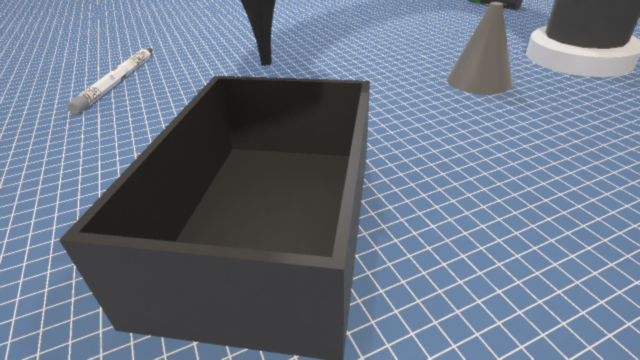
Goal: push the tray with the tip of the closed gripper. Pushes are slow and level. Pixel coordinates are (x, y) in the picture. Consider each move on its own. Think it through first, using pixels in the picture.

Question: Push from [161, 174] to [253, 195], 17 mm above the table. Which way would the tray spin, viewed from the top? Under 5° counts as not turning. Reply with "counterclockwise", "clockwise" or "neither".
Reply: Center of mass: [265, 195]
Looking along the push, its line passes 1 mm left of the center of mass.
That leaves almost no lever to turn it.
Answer: neither

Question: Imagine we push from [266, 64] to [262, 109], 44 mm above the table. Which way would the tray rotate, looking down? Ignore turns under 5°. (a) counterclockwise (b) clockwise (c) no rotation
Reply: Center of mass: [265, 195]
The line of the push goes through the center of mass.
That leaves almost no lever to turn it.
Answer: c

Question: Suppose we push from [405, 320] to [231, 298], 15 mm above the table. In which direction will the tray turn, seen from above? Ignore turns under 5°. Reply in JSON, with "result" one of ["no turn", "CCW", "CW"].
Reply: Center of mass: [265, 195]
Looking along the push, its line passes 56 mm left of the center of mass.
Pushing on the left turns it clockwise.
Answer: {"result": "CW"}

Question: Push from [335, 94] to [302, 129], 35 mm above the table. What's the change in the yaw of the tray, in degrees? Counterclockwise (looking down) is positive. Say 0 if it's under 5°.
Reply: Center of mass: [265, 195]
Looking along the push, its line passes 1 mm left of the center of mass.
That leaves almost no lever to turn it.
Answer: 0

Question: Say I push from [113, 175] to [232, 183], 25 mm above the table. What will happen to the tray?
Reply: Center of mass: [265, 195]
The line of the push goes through the center of mass.
That leaves almost no lever to turn it.
Answer: It slides along with almost no turn.

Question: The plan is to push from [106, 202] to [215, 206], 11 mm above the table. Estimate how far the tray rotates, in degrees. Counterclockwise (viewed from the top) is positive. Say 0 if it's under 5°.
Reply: Center of mass: [265, 195]
The line of the push goes through the center of mass.
That leaves almost no lever to turn it.
Answer: 0
